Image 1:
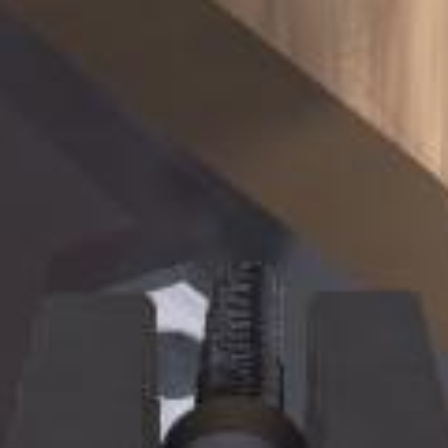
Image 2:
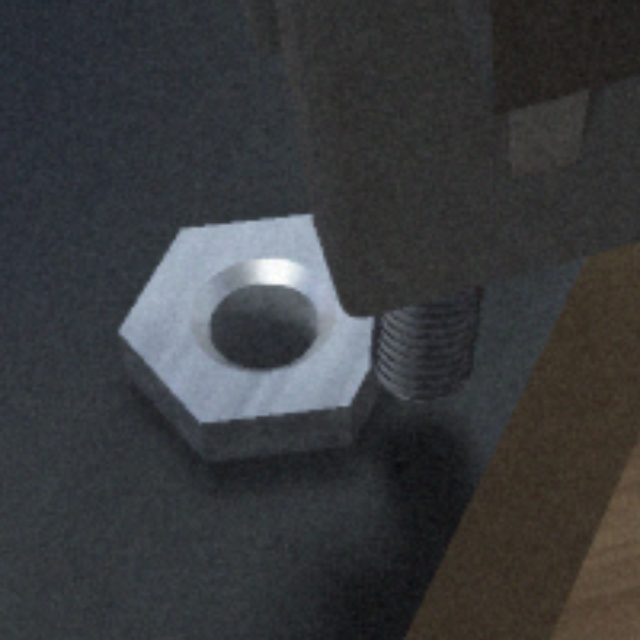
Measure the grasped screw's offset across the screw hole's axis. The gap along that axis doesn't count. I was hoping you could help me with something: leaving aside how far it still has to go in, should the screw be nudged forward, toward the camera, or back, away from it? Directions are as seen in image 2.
back
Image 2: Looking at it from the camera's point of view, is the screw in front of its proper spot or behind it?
front
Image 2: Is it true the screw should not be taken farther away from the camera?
No
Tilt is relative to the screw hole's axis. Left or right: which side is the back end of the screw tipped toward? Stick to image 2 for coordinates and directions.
Right
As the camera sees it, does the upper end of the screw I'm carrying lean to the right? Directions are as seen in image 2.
Yes
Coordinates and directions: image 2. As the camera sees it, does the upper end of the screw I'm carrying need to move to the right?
No
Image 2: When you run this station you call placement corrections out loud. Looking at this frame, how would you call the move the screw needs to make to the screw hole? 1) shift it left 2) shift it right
1
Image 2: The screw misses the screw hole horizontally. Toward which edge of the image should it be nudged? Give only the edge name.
left
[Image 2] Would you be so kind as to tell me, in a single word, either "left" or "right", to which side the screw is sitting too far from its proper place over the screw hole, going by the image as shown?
right
